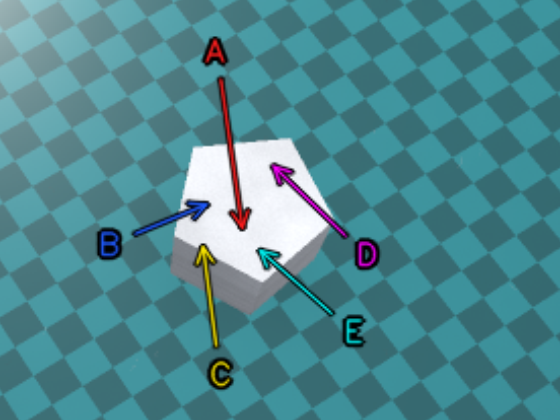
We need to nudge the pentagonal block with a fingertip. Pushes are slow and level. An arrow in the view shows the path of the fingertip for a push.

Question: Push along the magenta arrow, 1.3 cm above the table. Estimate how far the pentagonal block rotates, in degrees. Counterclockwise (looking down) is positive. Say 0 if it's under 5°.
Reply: 41
